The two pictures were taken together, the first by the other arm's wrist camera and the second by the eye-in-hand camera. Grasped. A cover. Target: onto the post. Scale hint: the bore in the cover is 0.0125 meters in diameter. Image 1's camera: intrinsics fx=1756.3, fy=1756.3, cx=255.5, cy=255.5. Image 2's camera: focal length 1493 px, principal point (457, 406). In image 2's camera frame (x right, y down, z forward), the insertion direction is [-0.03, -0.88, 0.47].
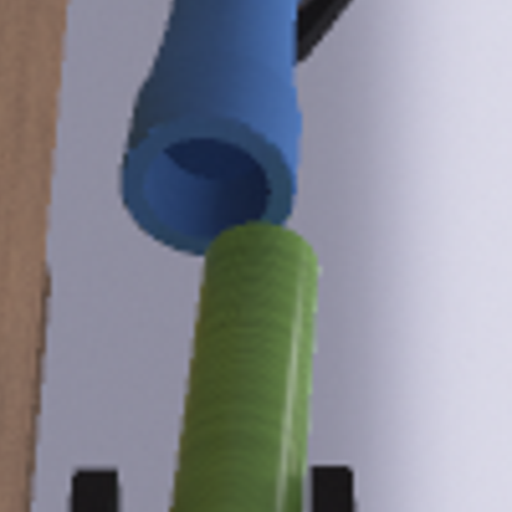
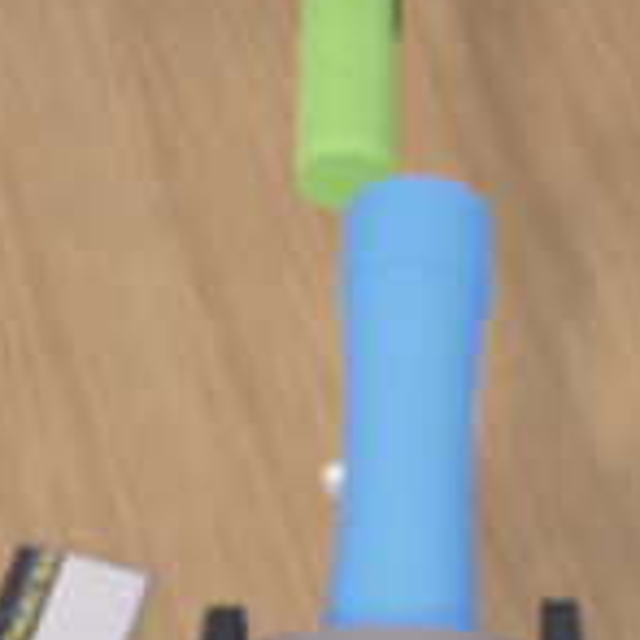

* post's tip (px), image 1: (261, 266)
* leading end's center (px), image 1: (207, 189)
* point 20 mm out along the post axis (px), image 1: (273, 143)
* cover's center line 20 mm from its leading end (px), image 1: (224, 78)
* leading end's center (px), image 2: (416, 219)
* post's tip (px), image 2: (344, 181)
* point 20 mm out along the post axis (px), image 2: (343, 326)
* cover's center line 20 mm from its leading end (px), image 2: (410, 363)
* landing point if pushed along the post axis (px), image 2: (416, 206)
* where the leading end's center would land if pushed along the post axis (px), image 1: (205, 202)
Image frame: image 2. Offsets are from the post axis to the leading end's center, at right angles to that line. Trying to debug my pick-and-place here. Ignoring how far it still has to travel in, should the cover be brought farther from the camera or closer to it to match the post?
Closer
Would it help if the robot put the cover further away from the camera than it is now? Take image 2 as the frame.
No
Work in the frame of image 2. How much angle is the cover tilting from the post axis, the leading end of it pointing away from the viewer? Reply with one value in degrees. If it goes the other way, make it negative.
0
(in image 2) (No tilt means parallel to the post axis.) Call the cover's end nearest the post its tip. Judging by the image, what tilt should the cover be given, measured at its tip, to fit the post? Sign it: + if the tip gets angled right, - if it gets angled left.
-3°
